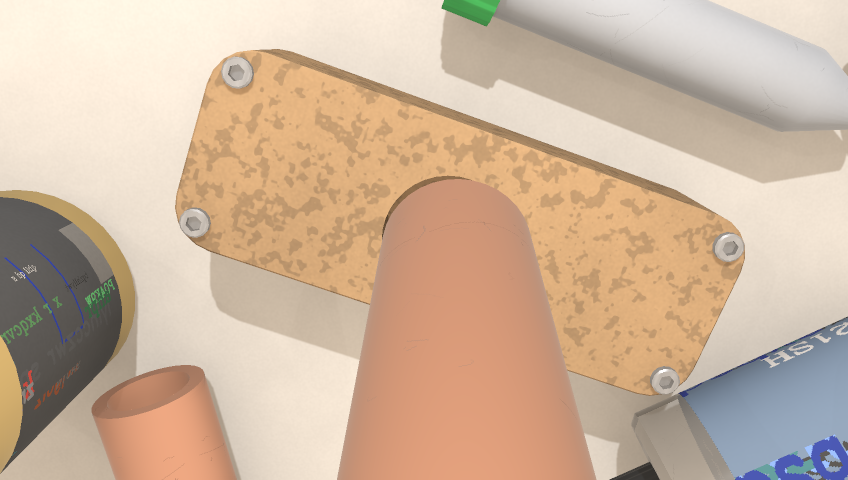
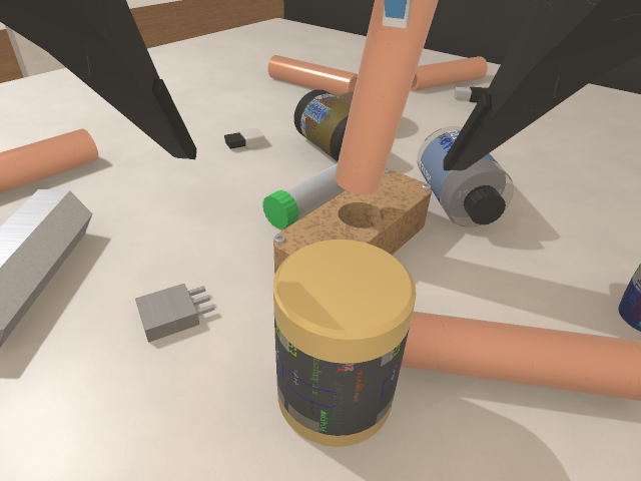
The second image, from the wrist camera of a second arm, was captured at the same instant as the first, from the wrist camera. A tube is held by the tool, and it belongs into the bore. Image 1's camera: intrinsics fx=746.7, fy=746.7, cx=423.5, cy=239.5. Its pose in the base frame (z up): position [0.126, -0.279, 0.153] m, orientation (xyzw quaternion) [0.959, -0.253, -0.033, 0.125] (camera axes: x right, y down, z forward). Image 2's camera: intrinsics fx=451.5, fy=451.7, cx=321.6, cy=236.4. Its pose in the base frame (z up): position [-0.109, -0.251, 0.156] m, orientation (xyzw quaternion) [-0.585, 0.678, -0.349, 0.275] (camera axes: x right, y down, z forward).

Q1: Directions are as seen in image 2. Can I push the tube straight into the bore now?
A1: Not yet. Swing the tube's rear end 8° left and 3° farther from the camera, pivoting on its tip. Shift the tube 3.9 mm right and 1.9 mm closer to the camera. Then slide it straight in.
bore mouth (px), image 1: [447, 240]
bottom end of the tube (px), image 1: [456, 249]
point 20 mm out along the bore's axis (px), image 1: [450, 268]
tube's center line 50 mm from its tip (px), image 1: [462, 422]
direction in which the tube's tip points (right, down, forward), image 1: [0.02, -0.40, 0.92]
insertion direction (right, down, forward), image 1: [0.00, -0.26, 0.97]
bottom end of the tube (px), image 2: [357, 180]
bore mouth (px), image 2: [360, 214]
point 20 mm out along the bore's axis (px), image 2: [363, 186]
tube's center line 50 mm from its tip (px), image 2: [379, 100]
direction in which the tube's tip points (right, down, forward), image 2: [-0.17, 0.74, 0.66]
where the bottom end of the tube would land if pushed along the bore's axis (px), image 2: [354, 212]
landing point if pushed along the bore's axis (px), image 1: [452, 221]

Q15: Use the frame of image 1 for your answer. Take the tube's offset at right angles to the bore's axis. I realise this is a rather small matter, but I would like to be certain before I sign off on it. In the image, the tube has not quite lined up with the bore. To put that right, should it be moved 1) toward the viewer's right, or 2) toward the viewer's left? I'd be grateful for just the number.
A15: 2

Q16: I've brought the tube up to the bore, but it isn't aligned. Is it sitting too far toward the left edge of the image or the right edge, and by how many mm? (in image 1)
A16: The right edge, 0.9 mm

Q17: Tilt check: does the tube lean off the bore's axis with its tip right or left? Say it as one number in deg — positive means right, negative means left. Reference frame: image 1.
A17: 1

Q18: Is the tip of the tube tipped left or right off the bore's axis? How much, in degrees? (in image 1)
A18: right, 1°
